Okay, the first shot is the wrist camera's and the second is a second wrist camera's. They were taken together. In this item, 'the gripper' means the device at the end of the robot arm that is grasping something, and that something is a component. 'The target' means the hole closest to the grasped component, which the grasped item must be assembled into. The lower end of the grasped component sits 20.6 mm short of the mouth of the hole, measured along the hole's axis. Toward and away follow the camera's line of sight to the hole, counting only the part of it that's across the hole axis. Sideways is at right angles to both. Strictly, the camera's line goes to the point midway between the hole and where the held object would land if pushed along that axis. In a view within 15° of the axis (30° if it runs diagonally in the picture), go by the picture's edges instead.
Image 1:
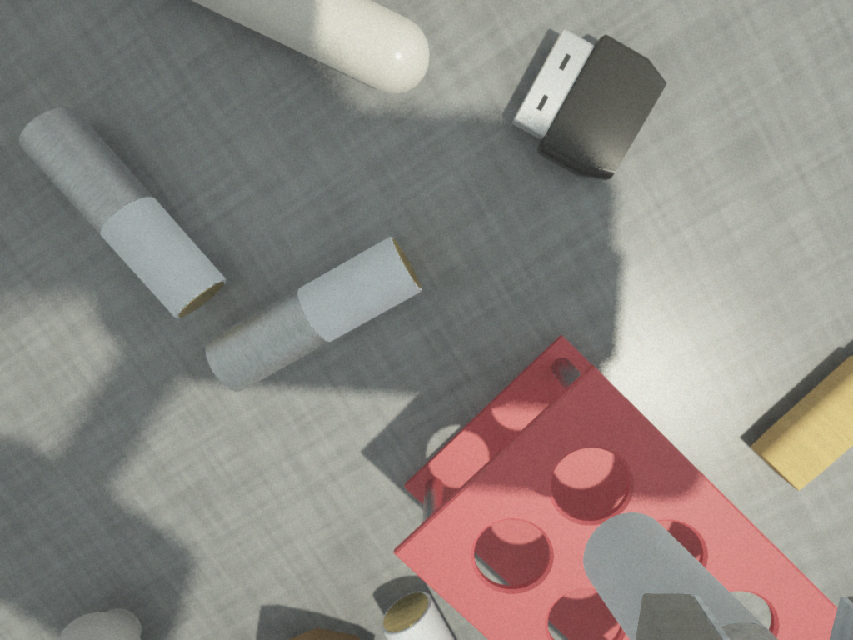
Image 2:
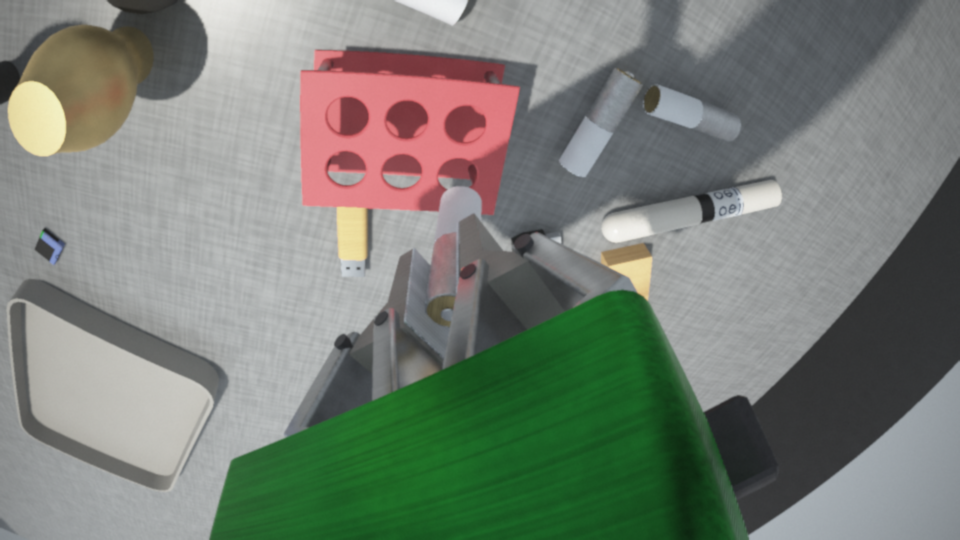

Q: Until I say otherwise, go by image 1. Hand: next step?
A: Swing the component's back end 9° left and 7° toward the camera, pivoting on its tip. Shift the component 1.2 mm toward the camera. Then guide it straight in.

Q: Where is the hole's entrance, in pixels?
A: [591, 486]

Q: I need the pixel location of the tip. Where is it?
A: [624, 552]

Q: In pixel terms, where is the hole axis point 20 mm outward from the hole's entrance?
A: [622, 543]

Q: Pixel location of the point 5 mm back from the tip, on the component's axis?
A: [640, 571]

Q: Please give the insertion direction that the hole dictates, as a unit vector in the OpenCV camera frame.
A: [0.04, -0.17, 0.99]

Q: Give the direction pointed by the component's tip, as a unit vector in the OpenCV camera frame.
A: [-0.15, -0.19, 0.97]

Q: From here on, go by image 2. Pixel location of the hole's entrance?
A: [457, 176]

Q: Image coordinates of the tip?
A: [461, 202]

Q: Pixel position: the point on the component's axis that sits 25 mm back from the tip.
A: [456, 250]

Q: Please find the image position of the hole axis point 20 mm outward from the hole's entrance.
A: [463, 203]

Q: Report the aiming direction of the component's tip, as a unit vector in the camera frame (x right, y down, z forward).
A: [0.03, -0.70, 0.71]

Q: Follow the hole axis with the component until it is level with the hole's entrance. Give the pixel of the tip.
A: [455, 174]

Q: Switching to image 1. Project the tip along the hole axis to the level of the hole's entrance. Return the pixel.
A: [591, 492]

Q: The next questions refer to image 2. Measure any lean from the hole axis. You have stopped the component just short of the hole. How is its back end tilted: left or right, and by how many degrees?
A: Left, 10°

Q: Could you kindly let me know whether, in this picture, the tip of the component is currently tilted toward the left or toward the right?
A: The tip is tilted toward the right.
